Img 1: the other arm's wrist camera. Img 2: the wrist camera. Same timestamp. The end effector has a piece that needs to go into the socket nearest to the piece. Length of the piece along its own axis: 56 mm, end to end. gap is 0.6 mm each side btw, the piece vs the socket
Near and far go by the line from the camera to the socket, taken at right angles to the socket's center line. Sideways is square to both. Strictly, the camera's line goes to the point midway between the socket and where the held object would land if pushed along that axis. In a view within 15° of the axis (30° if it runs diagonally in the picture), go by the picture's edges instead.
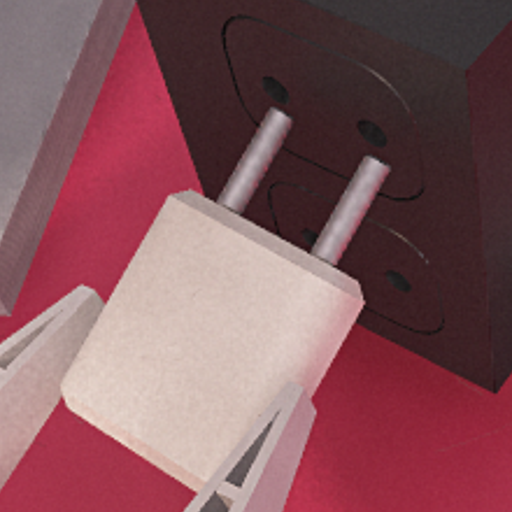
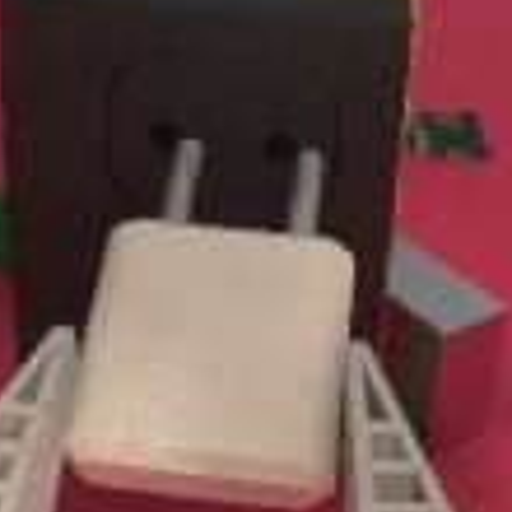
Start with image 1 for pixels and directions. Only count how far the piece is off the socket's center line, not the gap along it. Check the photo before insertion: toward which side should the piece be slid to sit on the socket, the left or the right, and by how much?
The left, 3.4 mm

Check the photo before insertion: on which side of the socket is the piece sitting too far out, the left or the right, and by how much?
The right, 3.4 mm

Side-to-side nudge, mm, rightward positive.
-3.4 mm

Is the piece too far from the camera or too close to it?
Too close to the camera, by 3.9 mm.

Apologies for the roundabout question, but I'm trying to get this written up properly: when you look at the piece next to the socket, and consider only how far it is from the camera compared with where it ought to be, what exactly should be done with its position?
Move it farther from the camera

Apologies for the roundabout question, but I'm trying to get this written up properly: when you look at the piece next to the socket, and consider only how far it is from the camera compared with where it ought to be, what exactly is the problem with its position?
It's too close to the camera

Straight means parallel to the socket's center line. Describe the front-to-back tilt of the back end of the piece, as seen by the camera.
Leaning away from the camera

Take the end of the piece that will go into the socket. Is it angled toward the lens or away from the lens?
Toward the lens

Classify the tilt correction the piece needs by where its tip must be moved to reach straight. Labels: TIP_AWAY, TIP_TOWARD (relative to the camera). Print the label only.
TIP_AWAY

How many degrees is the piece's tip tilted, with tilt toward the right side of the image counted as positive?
-13°
